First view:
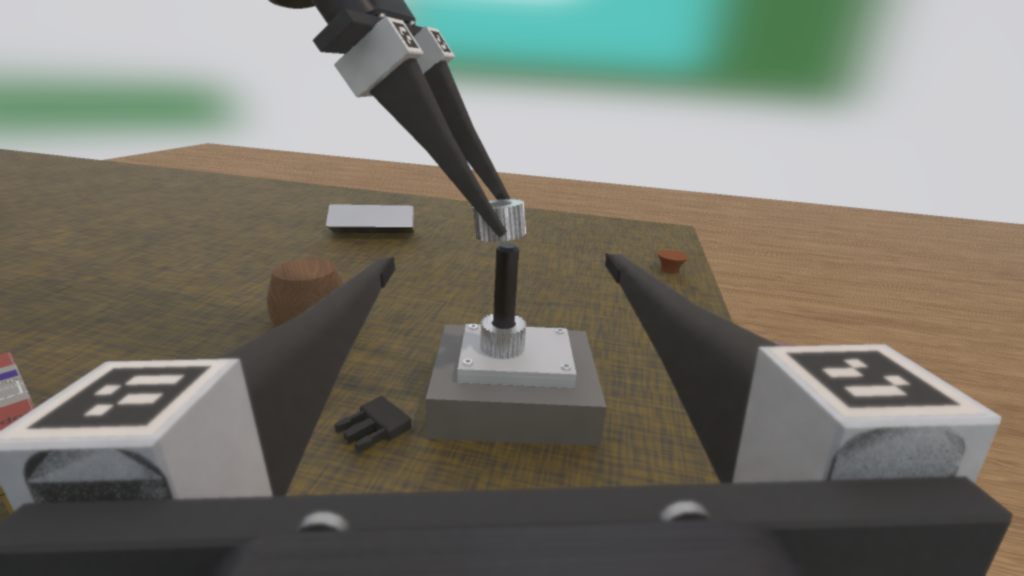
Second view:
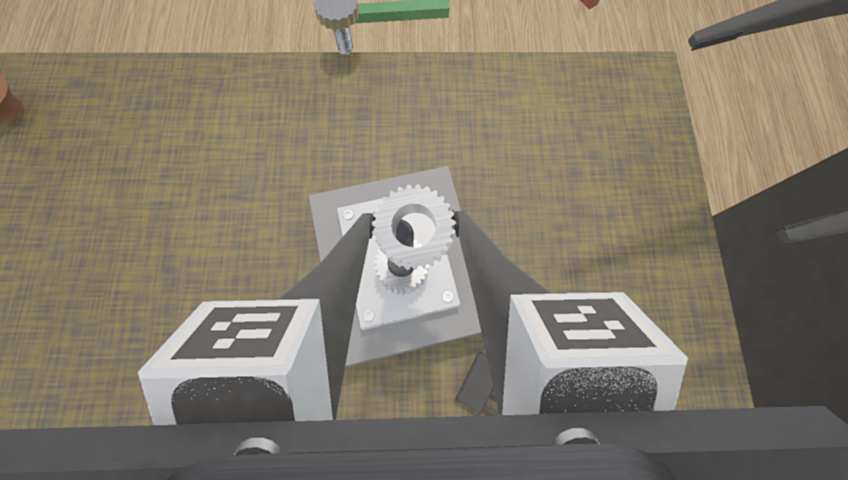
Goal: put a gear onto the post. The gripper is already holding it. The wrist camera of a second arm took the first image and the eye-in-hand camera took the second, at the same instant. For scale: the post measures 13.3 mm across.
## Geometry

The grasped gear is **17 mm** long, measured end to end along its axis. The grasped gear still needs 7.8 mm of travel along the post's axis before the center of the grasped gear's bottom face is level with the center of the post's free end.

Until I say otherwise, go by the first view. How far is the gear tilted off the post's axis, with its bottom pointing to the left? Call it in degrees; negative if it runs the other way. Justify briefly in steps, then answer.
Bottom at (501, 235)
10 mm back along its center line: (499, 217)
If it were straight, that would be at (501, 217)
The difference has a component of 2.6 px to the left
At about 1.85 px/mm, that's 2.6 / 1.85 = 1.4 mm
Its top leans asin(1.4 / 10) = 8° that way, so its bottom points to the right
Answer: -8
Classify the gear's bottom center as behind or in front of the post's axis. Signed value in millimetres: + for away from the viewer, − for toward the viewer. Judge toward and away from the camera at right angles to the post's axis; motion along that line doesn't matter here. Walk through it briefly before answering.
The first view: bottom at (501, 235), post at (507, 245)
The second view: bottom at (415, 232), post at (397, 232)
Let g be the gap along the axis, d the offset away from the first view's camera, and s the offset to the right in the first view
s ≈ -4.1 mm
In the first view it looks 5.2 mm out along the axis: 0.94 g + 0.33 d = 5.2
In the second view it looks 6.7 mm across the axis (right is positive): -1.0 d - 0.08 s = 6.7
Solving: g = 7.8 mm, d = -6.4 mm
Answer: -6.4
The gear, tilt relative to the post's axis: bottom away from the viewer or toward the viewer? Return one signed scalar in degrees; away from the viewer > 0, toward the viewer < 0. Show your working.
If it were straight, the gear would be seen about 72° from end-on
It's seen about 76° from end-on
Its top leans 76 - 72 = 4° away from the viewer, so its bottom points toward the viewer
Answer: -4
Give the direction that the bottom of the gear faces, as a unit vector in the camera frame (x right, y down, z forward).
[0.09, 0.94, 0.34]
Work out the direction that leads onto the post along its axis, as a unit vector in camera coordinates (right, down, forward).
[-0.05, 0.91, 0.41]
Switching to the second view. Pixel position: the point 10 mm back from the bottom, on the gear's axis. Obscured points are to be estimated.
(414, 228)
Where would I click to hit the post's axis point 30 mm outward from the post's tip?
(393, 204)
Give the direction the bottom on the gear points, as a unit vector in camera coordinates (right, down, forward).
[0.02, 0.13, 0.99]
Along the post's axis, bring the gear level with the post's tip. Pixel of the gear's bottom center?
(415, 238)
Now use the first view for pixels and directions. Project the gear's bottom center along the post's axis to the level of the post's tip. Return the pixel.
(500, 248)
